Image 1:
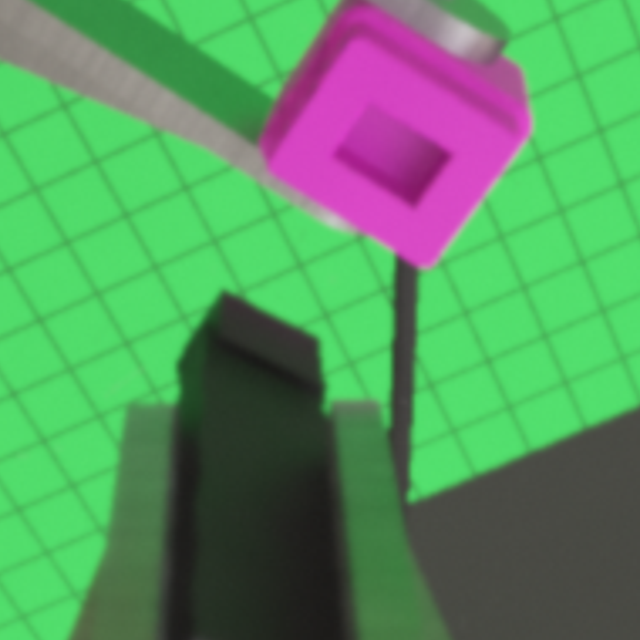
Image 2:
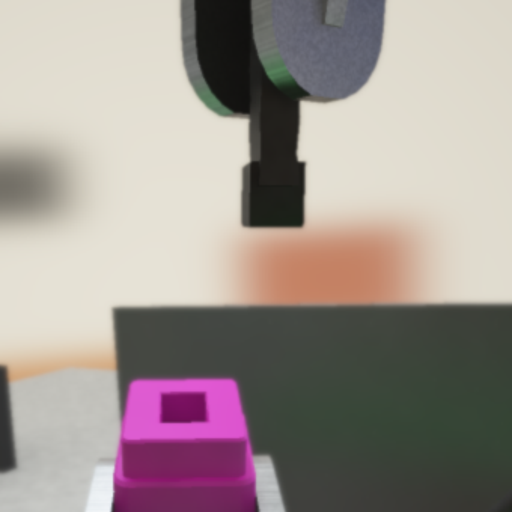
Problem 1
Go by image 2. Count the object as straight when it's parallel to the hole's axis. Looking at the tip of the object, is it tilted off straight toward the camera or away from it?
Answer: Toward

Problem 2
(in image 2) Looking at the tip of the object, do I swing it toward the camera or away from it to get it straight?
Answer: Away

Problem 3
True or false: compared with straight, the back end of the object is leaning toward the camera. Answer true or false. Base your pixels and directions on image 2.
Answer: false

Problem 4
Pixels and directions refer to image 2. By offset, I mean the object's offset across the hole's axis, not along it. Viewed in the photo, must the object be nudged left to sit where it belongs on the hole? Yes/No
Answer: Yes

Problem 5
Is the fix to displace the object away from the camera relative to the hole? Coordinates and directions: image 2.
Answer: Yes

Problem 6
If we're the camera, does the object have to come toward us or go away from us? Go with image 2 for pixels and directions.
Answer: away from us

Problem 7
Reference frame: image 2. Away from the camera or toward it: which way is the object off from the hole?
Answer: toward
